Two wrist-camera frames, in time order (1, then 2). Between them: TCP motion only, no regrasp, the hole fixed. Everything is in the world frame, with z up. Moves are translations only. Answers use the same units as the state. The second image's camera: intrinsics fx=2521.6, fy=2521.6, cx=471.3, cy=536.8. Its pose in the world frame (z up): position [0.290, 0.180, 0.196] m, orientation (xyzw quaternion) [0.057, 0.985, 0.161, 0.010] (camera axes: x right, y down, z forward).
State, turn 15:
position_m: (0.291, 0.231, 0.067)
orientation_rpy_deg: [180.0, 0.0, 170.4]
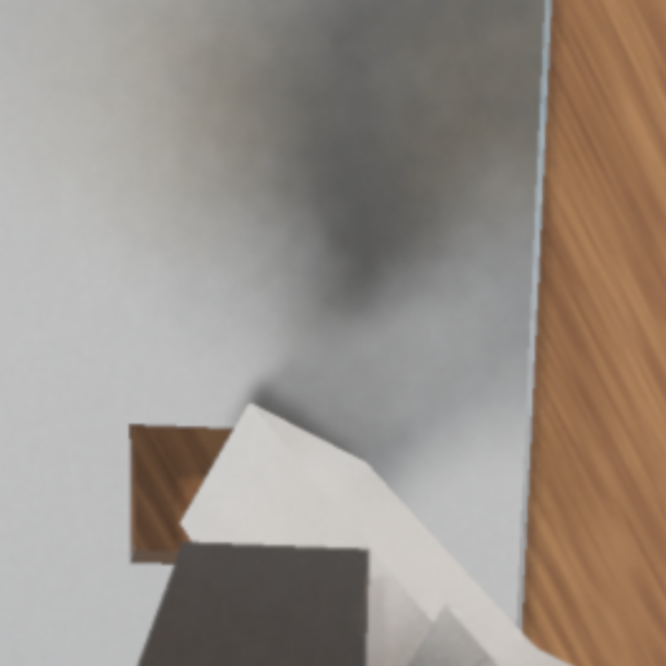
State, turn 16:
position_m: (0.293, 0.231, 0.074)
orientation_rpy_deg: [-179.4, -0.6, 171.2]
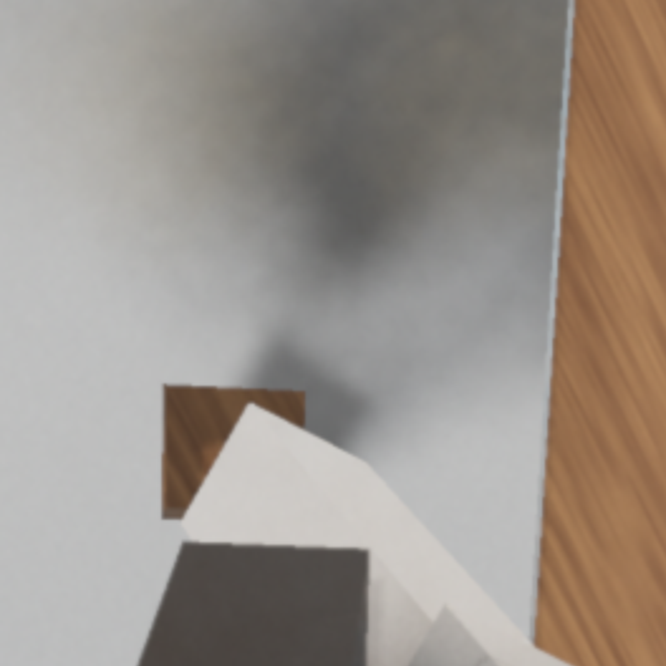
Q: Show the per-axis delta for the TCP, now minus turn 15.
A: (0.002, 0.000, 0.007)
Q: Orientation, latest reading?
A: [-179.4, -0.6, 171.2]
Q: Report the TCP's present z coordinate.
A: 0.074 m
